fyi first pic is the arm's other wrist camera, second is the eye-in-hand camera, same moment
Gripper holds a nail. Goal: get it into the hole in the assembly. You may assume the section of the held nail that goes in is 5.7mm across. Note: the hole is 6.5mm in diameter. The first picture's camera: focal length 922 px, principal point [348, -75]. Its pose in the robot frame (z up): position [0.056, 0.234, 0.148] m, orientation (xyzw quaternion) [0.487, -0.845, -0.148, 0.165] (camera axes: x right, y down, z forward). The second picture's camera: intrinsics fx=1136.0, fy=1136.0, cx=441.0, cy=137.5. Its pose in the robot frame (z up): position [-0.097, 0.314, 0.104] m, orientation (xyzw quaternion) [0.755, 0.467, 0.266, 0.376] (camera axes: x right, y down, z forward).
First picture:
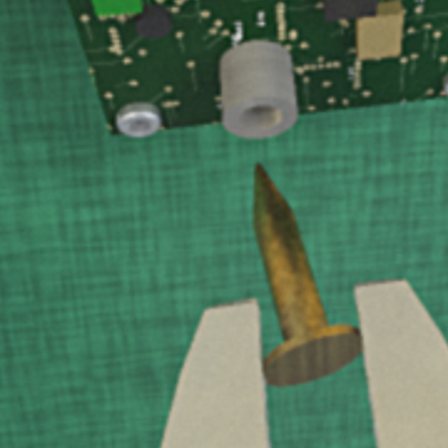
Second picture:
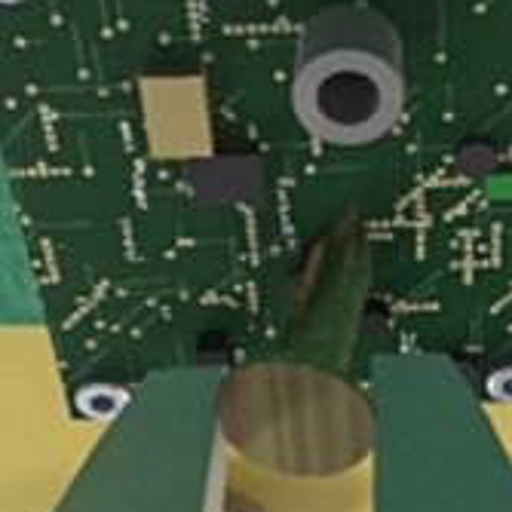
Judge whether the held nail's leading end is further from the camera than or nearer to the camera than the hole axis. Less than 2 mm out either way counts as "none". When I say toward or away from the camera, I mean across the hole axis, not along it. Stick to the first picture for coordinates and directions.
nearer
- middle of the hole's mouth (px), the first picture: [260, 117]
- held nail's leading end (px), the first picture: [257, 164]
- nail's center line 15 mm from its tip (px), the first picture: [287, 266]
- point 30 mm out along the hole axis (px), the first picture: [278, 322]
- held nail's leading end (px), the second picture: [358, 205]
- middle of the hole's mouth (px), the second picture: [348, 98]
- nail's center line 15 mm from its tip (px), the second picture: [326, 314]
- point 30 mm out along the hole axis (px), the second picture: [342, 300]
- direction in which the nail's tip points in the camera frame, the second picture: [0.12, -0.56, 0.82]
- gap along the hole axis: 10.7 mm
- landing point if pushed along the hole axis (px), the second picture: [359, 142]
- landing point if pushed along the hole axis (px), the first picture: [252, 98]

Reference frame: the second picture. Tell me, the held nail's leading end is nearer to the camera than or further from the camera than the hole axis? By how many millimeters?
5.3 mm further
